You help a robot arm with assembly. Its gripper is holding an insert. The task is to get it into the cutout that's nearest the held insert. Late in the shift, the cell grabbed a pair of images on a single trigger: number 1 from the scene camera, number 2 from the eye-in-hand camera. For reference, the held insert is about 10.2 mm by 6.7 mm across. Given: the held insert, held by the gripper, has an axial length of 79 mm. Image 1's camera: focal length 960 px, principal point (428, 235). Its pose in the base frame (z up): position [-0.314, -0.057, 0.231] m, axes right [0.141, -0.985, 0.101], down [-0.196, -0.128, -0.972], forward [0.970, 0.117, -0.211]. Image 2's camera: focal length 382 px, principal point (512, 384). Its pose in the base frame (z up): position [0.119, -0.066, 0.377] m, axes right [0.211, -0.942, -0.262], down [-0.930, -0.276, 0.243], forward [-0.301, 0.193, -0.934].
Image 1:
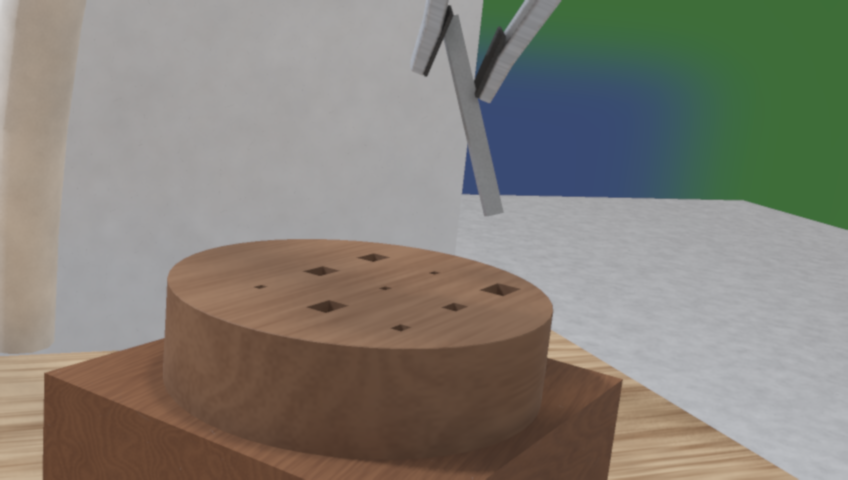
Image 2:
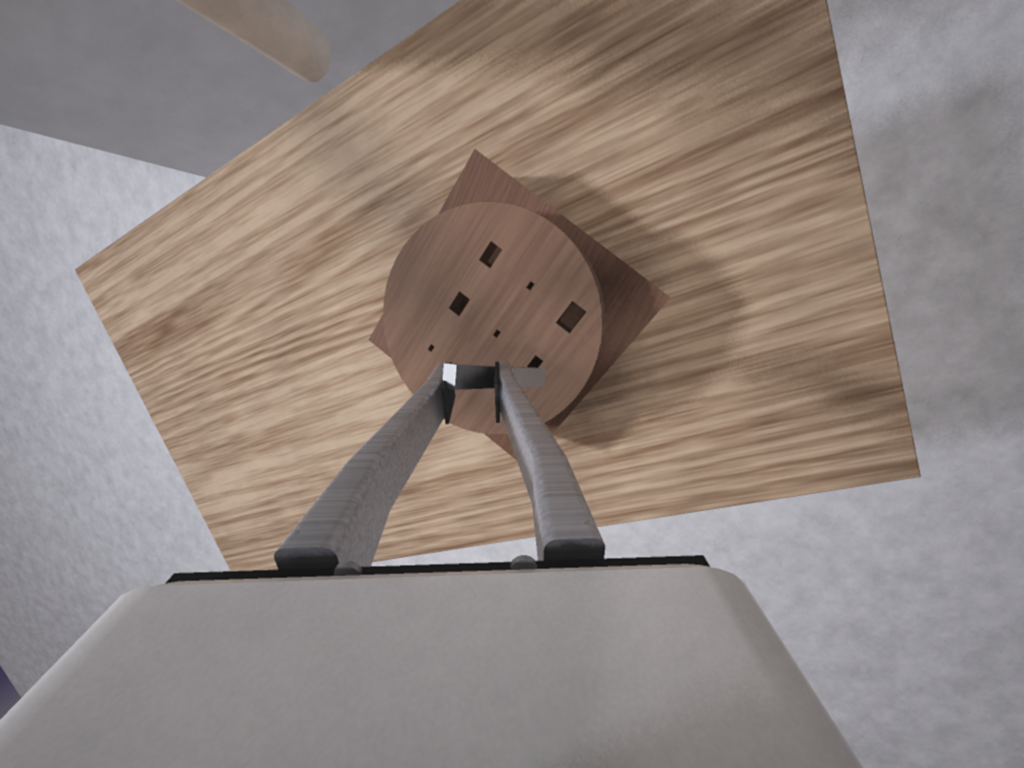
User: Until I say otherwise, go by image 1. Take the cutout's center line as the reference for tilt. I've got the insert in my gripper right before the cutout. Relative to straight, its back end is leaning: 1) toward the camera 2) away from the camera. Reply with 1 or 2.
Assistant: 2
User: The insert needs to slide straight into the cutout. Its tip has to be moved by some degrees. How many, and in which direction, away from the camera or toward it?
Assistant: 9 degrees, away from the camera.
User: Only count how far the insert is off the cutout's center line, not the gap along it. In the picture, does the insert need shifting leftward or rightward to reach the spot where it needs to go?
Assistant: It needs shifting leftward.
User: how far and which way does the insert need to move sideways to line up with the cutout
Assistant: 11.2 mm left
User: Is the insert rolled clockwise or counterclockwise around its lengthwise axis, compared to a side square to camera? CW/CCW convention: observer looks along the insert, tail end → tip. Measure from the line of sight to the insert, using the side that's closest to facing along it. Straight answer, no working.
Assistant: Counterclockwise
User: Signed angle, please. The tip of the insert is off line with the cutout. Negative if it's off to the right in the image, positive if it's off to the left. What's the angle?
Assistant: -19°
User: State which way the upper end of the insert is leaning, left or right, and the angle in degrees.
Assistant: Left, 19 degrees
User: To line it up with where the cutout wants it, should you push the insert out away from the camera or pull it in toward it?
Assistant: Pull in
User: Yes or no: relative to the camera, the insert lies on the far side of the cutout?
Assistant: Yes
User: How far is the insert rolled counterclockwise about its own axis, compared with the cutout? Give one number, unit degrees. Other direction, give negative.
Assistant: 36
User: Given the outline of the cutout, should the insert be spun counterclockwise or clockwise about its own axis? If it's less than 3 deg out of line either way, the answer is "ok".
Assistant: Clockwise
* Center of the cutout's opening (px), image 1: (454, 307)
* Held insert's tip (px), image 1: (493, 214)
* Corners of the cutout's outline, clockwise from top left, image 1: (440, 307), (453, 302), (468, 306), (455, 311)
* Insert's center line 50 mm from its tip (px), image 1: (465, 90)
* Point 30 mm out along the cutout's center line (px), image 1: (463, 234)
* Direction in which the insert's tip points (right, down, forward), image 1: [0.23, 0.97, 0.03]
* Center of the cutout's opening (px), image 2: (534, 363)
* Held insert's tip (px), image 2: (540, 376)
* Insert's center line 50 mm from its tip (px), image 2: (490, 376)
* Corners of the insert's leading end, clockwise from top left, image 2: (536, 367), (546, 368), (544, 386), (534, 384)
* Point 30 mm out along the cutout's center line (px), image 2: (524, 373)
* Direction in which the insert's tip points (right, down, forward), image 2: [0.54, -0.01, 0.84]
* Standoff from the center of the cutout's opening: 38.8 mm
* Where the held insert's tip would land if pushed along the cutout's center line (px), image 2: (551, 364)
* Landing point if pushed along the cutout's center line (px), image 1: (482, 308)
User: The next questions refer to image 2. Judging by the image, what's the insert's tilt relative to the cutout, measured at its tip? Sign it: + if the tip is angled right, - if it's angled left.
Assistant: 18°
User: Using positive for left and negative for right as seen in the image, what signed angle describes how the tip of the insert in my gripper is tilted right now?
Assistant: -18°
